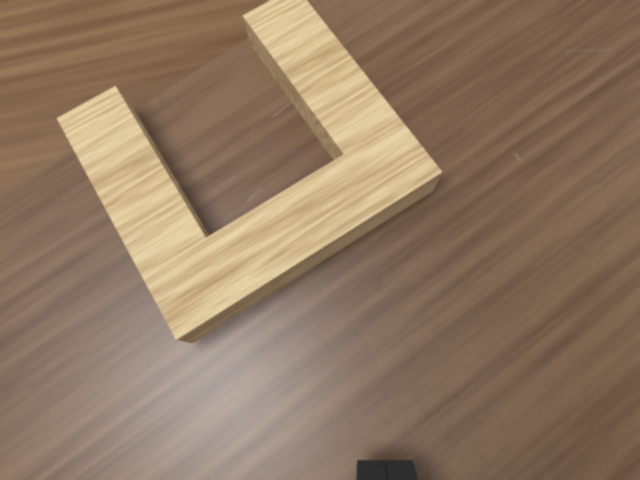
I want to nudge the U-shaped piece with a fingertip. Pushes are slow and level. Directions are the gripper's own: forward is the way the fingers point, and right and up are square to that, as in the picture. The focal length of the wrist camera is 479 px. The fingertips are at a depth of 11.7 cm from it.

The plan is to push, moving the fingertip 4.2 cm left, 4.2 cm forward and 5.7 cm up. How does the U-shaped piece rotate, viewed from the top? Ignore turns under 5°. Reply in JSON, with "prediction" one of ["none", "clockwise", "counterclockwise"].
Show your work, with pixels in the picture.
The push goes from (384, 474) to (227, 206).
In the picture, it goes mostly up.
The center of mass is at (257, 171).
The push's line passes left of the center of mass.
Pushing up, left of the center of mass, turns it clockwise.
Answer: {"prediction": "clockwise"}
